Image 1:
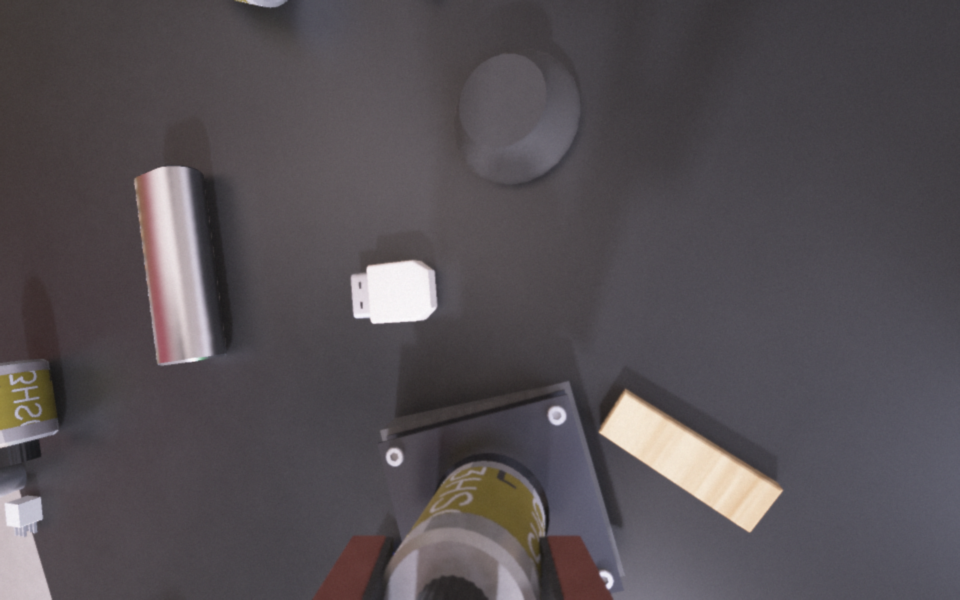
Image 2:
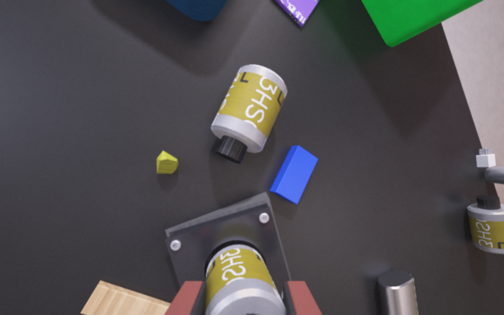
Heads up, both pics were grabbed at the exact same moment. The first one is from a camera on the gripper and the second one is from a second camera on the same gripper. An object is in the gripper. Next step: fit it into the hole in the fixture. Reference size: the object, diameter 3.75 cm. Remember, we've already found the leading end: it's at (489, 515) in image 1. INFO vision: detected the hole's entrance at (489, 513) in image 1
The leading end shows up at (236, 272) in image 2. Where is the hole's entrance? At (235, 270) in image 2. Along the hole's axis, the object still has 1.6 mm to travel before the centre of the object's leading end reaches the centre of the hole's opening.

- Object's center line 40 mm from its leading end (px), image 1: (462, 592)
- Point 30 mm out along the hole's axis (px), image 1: (481, 563)
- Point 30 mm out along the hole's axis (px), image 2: (237, 303)
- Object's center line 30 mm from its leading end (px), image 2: (242, 304)
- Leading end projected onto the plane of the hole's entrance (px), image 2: (235, 270)
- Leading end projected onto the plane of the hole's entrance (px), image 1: (489, 513)
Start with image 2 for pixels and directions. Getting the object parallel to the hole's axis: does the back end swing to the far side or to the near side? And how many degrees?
Far side, 0.8°
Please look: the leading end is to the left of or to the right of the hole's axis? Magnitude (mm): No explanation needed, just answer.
Right, 0.1 mm
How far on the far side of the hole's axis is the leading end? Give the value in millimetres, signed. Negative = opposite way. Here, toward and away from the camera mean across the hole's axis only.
0.1
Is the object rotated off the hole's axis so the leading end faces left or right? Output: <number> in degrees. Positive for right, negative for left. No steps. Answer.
-4.8
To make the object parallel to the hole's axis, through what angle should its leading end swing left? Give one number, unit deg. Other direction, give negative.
-4.8
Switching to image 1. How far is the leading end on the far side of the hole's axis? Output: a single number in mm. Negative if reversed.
-0.1
